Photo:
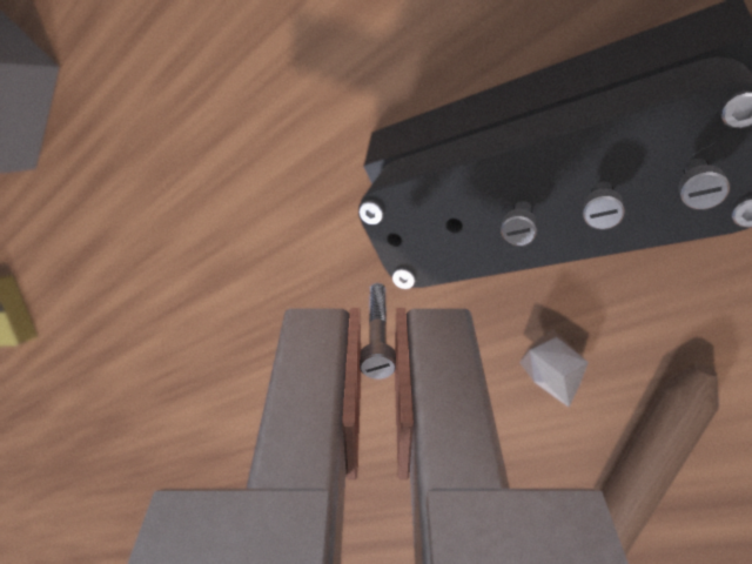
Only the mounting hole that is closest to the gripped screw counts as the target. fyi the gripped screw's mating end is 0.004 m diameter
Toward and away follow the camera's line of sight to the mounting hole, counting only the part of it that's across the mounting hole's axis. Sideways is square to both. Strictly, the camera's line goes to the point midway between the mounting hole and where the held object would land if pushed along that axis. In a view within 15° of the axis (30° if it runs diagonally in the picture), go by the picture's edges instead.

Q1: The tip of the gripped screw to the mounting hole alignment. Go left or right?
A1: left
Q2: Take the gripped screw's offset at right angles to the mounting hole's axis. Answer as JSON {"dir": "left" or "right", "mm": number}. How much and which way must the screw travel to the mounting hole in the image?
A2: {"dir": "left", "mm": 2.1}
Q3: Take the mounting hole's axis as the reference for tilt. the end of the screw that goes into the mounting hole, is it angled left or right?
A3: left
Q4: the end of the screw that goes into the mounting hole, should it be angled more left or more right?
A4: right
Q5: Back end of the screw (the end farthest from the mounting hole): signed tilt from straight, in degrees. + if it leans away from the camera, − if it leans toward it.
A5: -7°
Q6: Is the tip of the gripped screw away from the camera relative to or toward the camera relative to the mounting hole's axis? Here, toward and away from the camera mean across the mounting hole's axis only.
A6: away
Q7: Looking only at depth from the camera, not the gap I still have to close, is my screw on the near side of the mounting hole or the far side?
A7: It's on the far side.
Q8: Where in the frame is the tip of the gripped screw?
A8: (377, 288)
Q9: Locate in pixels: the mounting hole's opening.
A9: (394, 239)
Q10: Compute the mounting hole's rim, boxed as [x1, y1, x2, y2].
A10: [386, 233, 402, 246]
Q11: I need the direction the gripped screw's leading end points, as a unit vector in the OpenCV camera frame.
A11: [0.00, -0.63, 0.78]
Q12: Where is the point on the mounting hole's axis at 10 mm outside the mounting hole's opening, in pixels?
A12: (383, 260)
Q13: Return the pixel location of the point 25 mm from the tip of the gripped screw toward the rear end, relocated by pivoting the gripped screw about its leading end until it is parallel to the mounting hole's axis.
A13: (339, 362)
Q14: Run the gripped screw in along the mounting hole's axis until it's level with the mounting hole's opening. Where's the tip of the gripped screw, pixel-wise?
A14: (399, 246)
